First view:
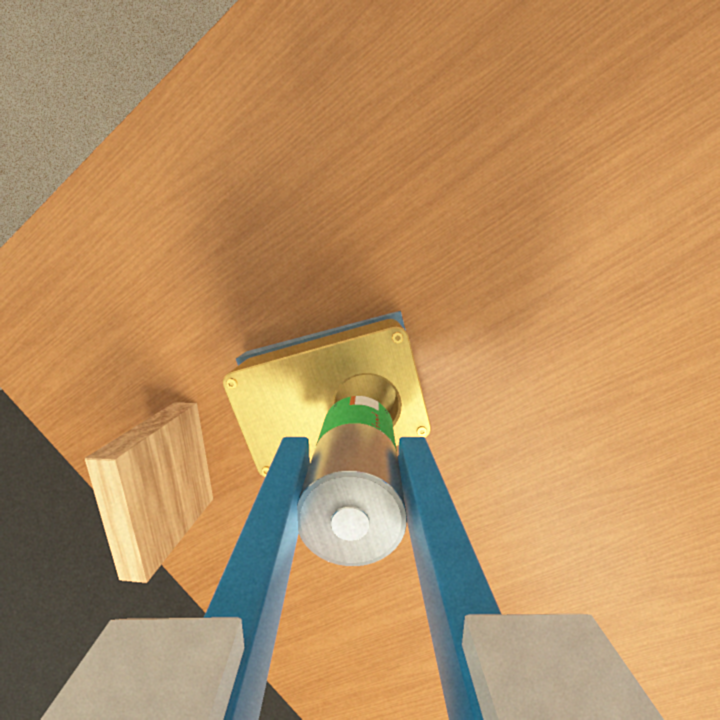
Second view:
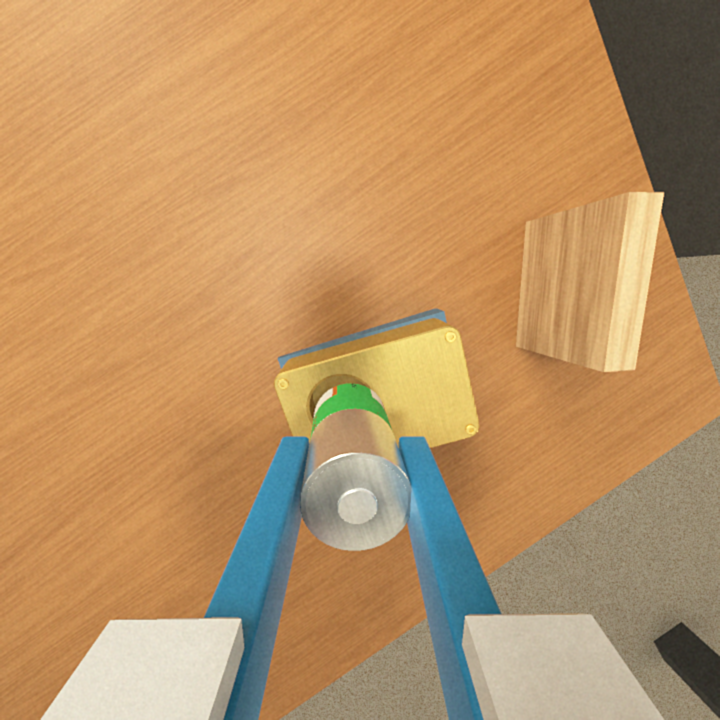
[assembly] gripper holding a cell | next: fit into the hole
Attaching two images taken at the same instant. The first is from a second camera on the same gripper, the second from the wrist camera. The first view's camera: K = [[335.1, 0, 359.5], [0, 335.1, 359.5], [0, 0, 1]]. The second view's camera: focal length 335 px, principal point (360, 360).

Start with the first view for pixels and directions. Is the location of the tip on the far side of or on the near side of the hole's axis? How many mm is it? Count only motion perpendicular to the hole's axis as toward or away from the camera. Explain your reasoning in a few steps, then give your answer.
The first view: tip at (358, 428), hole at (366, 406)
The second view: tip at (350, 416), hole at (341, 407)
Let g be the gap along the axis, d the offset away from the first view's camera, and s the offset to the right in the first view
s ≈ -4.4 mm
In the first view it looks 9.9 mm out along the axis: 0.38 g + 0.92 d + 0.03 s = 9.9
In the second view it looks 4.0 mm out along the axis: 0.38 g - 0.92 d + 0.08 s = 4.0
Solving: g = 18.9 mm, d = 3.1 mm
Answer: Far side, 3.1 mm

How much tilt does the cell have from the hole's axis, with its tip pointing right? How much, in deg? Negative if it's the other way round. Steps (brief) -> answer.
Tip at (358, 428)
50 mm back along its center line: (352, 497)
If it were straight, that would be at (357, 497)
The difference has a component of 4.9 px left
At about 3.08 px/mm, that's 4.9 / 3.08 = 1.6 mm
Its back end leans asin(1.6 / 50) = 2° that way, so its tip points right
Answer: 2

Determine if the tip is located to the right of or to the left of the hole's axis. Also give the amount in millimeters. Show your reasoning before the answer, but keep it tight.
Tip at (358, 428), hole at (366, 406)
Gap along the axis ≈ 18.8 mm
Pushed straight in, it lands at (358, 412)
Its miss has a component of 8.4 px left
Scale that way ≈ 1.91 px/mm
Offset = 8.4 / 1.91 = 4.4 mm
Answer: Left, 4.4 mm
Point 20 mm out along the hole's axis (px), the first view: (367, 423)
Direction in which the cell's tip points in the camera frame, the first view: [0.03, -0.25, 0.97]
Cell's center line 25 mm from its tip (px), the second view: (352, 443)
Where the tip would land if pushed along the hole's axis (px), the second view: (350, 401)

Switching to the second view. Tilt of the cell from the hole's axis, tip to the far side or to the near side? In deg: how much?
0 degrees
